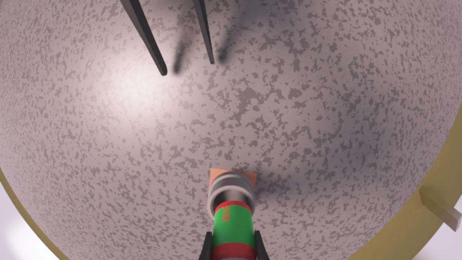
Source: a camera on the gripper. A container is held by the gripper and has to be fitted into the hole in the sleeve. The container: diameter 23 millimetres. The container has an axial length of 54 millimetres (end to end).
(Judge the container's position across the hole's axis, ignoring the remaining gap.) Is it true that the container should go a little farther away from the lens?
No
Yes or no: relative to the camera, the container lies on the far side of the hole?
Yes
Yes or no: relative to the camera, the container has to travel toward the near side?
Yes
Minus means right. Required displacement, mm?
1.0 mm
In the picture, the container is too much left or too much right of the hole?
Too much right
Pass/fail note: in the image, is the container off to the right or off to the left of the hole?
Off to the right
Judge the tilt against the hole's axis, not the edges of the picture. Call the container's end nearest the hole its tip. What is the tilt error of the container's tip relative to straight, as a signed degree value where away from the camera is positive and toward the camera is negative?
-17°
